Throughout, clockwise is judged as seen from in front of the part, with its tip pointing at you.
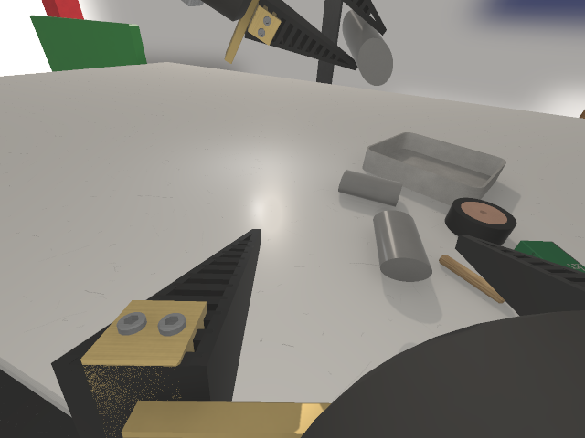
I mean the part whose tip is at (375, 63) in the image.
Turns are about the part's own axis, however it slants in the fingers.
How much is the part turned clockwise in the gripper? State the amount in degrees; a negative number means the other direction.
+23

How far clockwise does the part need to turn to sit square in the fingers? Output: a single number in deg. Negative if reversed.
-23
